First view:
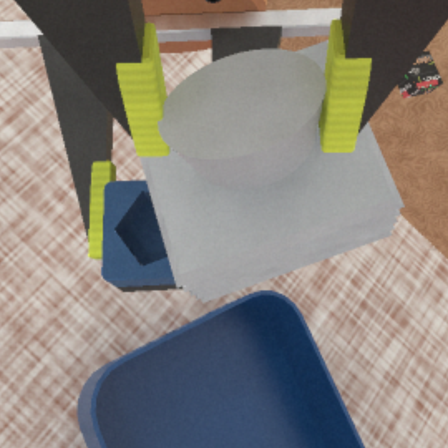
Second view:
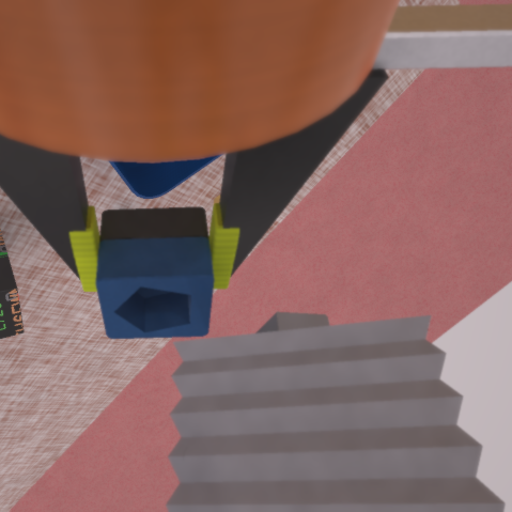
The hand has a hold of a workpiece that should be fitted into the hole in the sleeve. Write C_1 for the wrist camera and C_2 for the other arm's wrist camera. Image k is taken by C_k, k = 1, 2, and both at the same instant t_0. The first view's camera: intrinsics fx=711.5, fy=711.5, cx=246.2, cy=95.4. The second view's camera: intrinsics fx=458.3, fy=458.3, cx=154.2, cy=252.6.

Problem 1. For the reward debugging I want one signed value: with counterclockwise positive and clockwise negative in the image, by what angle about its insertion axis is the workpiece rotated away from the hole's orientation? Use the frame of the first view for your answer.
16°

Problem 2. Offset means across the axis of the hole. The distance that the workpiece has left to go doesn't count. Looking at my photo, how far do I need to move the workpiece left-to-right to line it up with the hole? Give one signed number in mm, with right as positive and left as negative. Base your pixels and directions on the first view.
-31.8 mm

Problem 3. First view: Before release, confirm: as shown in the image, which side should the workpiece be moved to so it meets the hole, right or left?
Left

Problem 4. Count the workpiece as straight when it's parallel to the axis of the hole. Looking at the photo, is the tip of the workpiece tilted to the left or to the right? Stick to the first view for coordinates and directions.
To the right.

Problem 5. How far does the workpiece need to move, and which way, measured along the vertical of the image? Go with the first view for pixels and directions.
4.3 mm toward the bottom
